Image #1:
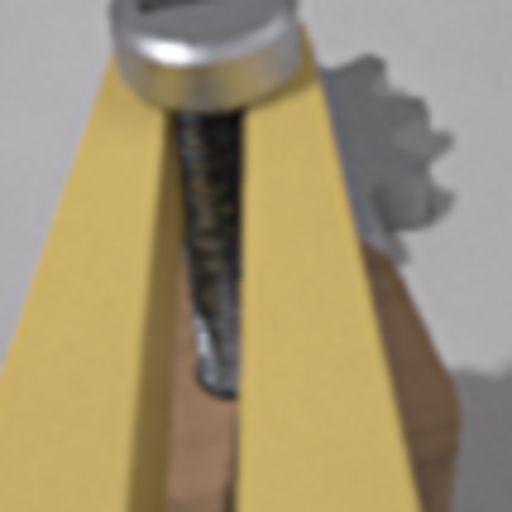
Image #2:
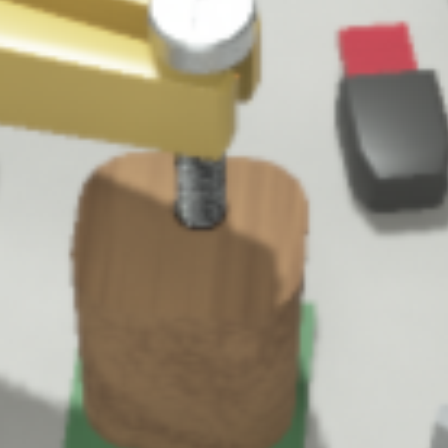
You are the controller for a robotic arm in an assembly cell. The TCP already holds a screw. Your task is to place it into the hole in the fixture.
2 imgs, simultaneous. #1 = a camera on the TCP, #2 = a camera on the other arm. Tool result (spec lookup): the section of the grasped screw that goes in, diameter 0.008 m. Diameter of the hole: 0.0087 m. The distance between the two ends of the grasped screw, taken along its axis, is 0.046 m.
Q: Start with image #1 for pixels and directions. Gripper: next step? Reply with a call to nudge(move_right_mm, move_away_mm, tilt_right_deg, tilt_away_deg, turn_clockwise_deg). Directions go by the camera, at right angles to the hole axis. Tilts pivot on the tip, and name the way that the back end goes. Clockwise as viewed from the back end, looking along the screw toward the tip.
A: nudge(0.1, 0.0, 0, 0, 0)
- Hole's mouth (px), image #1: (237, 367)
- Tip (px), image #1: (236, 367)
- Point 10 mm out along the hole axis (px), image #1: (231, 302)
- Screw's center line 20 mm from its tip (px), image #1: (223, 226)
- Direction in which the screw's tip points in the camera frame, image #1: [0.05, 0.76, 0.65]
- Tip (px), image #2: (200, 208)
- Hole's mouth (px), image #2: (200, 209)
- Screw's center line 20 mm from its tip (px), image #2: (200, 125)
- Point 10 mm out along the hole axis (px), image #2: (200, 168)
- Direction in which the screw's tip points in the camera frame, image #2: [0.05, 0.47, 0.88]
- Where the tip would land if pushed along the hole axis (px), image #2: (200, 208)
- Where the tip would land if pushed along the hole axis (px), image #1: (236, 368)
